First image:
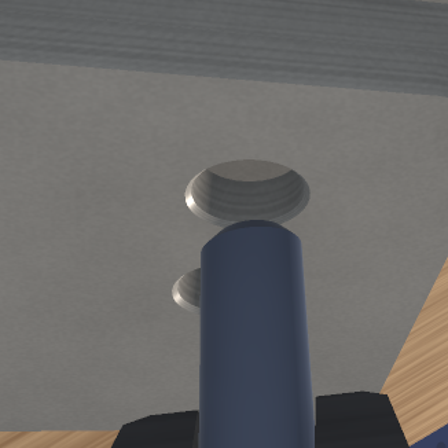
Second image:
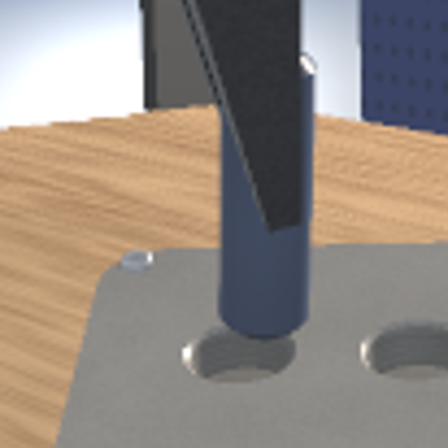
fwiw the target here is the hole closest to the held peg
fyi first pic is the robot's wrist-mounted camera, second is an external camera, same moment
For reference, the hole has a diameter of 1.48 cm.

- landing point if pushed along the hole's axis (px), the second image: (265, 348)
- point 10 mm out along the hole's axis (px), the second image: (235, 291)
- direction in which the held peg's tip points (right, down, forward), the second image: [-0.03, 0.93, 0.38]
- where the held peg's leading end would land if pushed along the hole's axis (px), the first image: (252, 211)
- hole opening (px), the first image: (248, 196)
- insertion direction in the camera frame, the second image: [0.05, 0.89, 0.45]

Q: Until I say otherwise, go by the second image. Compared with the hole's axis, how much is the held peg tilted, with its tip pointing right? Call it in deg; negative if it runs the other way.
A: -5

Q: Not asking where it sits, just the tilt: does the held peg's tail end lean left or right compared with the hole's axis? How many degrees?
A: 5 degrees right
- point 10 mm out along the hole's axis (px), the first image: (244, 266)

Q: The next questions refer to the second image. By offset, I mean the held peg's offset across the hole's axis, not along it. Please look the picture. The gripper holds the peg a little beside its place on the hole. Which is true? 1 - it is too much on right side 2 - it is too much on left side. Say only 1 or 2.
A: 1

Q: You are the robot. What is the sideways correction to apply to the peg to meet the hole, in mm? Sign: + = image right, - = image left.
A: -3.6 mm

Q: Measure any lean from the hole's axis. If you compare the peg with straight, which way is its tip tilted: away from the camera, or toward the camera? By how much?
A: Toward the camera, 4 degrees
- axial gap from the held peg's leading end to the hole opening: 3.7 mm
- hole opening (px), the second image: (239, 352)
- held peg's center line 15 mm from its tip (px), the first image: (255, 354)
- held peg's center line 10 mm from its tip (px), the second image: (264, 261)
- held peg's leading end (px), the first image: (251, 236)

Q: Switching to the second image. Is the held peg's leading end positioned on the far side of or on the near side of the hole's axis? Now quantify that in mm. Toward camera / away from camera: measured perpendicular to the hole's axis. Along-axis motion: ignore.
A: 0.6 mm to the far side
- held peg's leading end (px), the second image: (263, 325)

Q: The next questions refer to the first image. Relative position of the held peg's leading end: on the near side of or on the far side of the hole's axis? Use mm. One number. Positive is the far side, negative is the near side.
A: 3.6
